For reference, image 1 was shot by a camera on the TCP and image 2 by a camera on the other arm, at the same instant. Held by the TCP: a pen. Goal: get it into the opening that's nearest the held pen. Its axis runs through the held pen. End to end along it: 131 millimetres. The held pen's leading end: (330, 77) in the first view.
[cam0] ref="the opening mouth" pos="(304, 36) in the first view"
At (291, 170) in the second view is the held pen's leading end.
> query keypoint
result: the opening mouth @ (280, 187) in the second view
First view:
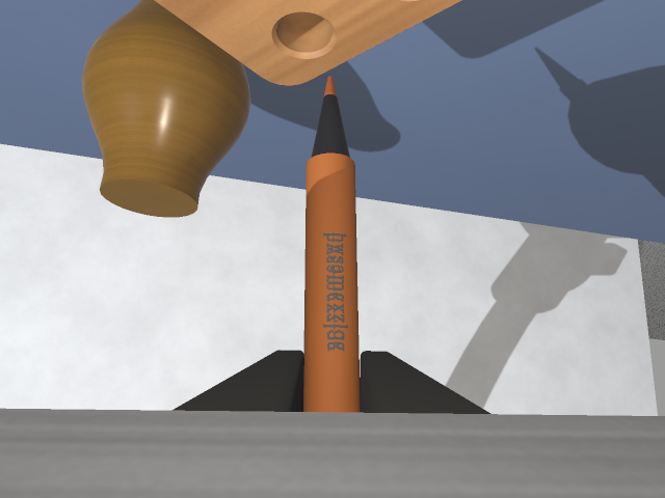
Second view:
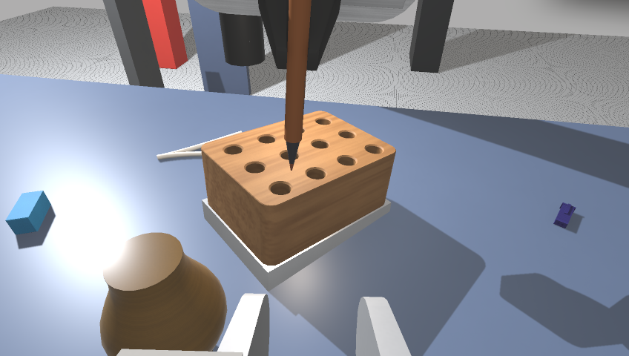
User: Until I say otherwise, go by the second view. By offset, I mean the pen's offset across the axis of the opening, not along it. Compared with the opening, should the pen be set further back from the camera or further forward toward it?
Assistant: Further forward
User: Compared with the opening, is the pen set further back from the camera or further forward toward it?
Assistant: Further back
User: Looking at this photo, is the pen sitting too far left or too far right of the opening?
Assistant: It's sitting too far right.
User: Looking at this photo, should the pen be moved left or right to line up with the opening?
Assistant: It should be moved left.
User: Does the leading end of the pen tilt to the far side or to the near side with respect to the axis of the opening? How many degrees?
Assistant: Far side, 1°
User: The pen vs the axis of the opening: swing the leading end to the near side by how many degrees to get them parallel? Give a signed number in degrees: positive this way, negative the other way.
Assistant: +1
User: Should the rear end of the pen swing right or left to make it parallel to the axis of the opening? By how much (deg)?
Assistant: Left, 1°
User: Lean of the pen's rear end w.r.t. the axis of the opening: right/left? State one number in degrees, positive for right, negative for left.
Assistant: +1
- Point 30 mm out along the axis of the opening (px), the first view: (300, 146)
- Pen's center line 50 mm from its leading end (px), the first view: (331, 291)
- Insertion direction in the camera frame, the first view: [0.01, -0.93, 0.36]
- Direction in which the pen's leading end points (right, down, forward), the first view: [0.00, -0.94, 0.33]
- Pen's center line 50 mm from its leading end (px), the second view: (295, 93)
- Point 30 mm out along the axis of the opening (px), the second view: (281, 146)
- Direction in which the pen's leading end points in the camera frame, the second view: [-0.08, 0.81, 0.58]
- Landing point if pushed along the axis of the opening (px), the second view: (290, 186)
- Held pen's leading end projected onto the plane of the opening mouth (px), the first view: (331, 32)
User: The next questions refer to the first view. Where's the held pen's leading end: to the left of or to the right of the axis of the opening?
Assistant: Right
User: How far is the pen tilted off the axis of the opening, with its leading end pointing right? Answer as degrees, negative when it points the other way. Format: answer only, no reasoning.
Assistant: -1
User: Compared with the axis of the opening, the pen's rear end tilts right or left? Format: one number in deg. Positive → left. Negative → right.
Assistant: -1
